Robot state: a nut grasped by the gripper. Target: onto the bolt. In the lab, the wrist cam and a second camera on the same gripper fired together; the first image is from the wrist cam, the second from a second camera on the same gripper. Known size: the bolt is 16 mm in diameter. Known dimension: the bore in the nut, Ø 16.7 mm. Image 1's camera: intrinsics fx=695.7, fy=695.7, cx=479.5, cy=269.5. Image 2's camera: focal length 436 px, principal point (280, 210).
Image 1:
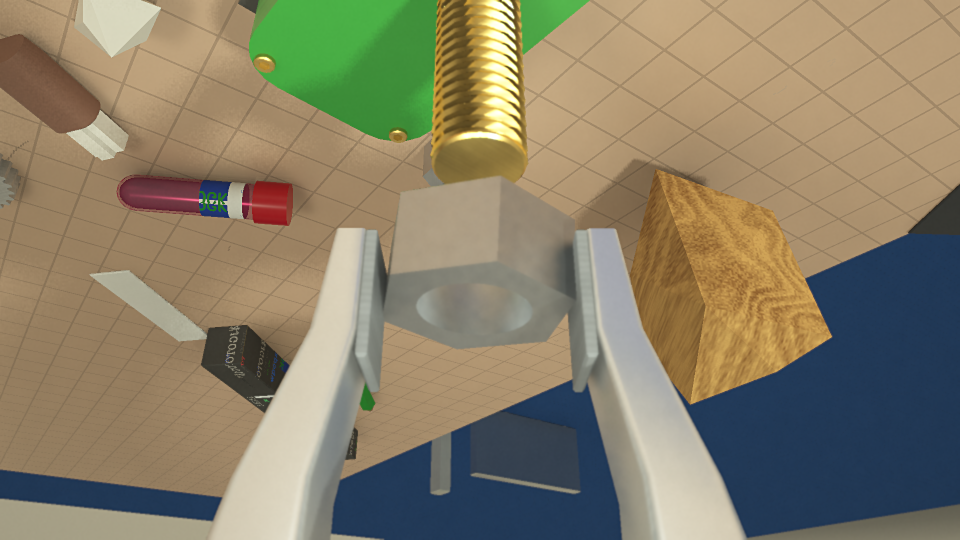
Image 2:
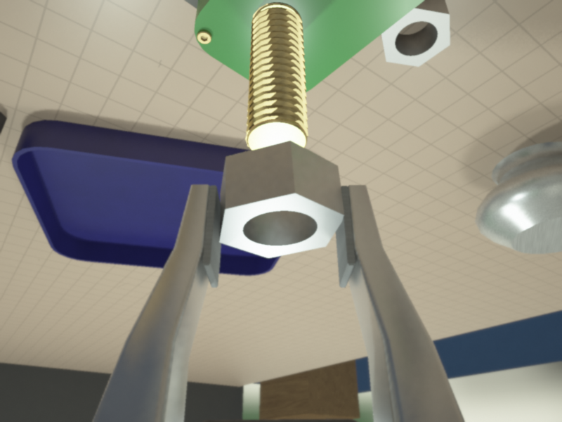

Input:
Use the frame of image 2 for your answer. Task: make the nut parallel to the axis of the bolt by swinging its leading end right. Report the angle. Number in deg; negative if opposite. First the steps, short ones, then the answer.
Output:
Leading end at (276, 179)
10 mm back along its center line: (279, 215)
If it were straight, that would be at (276, 215)
The difference has a component of 2.3 px right
At about 4.41 px/mm, that's 2.3 / 4.41 = 0.5 mm
Its rear end leans asin(0.5 / 10) = 3° that way, so its leading end points left
So: 3
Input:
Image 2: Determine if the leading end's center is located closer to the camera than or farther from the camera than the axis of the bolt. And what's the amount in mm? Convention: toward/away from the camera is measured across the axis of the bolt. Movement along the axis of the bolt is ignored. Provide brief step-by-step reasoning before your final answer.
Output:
Image 2: leading end at (276, 179), bolt at (276, 142)
Image 1: leading end at (479, 231), bolt at (479, 166)
Let g be the gap along the axis, d the offset away from image 2's camera, and s the offset to the right in image 2
s ≈ 0.0 mm
In image 2 it looks 8.7 mm out along the axis: 0.78 g + 0.63 d = 8.7
In image 1 it looks 9.8 mm out along the axis: 0.78 g - 0.62 d - 0.01 s = 9.8
Solving: g = 11.9 mm, d = -0.9 mm
So: 0.9 mm closer
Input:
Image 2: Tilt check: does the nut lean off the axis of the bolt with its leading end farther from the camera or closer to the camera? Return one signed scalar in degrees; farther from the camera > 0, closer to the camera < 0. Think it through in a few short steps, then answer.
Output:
If it were straight, the nut would be seen about 56° from end-on
It's seen about 55° from end-on
Its rear end leans 56 - 55 = 1° closer to the camera, so its leading end points farther from the camera
So: 1
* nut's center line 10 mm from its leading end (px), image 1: (475, 288)
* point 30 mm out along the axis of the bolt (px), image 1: (479, 337)
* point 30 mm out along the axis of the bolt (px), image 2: (276, 250)
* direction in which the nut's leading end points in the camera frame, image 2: [-0.06, -0.86, 0.51]
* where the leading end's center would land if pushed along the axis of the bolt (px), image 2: (277, 140)
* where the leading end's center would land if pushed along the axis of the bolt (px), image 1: (479, 169)
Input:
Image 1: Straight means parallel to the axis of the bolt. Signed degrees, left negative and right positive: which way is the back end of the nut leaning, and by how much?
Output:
-3°
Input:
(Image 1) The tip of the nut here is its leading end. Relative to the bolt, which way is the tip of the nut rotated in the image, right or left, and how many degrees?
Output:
Right, 3 degrees
